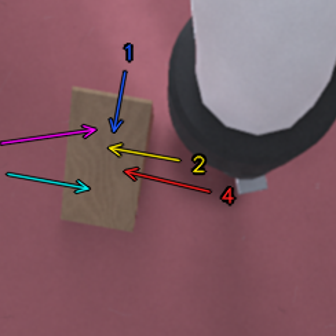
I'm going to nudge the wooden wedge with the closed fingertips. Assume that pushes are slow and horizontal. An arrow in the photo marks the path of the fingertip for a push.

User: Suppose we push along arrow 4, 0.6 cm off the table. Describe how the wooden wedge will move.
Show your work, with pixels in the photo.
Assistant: The push goes from [209, 191] to [125, 171].
In the photo, it goes mostly left.
The center of mass is at [108, 147].
The push's line passes below the center of mass.
Pushing left, below the center of mass, turns it clockwise.
Answer: It slides, and turns clockwise by about 5° (seen from above).
